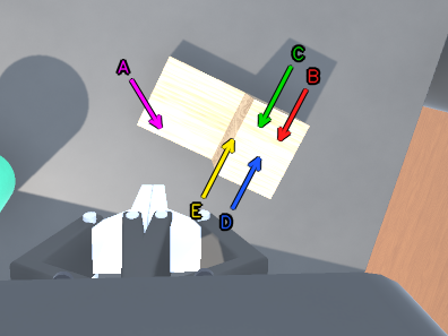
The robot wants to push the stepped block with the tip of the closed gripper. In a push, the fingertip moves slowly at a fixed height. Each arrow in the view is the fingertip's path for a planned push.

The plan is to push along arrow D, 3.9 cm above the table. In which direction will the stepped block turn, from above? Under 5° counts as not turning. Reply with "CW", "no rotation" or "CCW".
CCW
